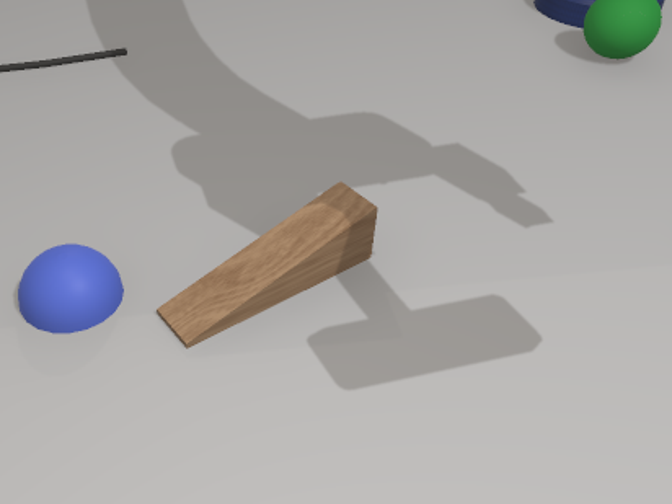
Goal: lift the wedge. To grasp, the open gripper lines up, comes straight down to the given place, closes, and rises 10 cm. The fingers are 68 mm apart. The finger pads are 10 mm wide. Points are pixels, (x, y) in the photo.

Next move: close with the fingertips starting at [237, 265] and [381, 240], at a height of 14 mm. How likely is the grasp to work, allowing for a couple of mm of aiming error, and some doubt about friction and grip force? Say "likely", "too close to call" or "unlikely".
unlikely
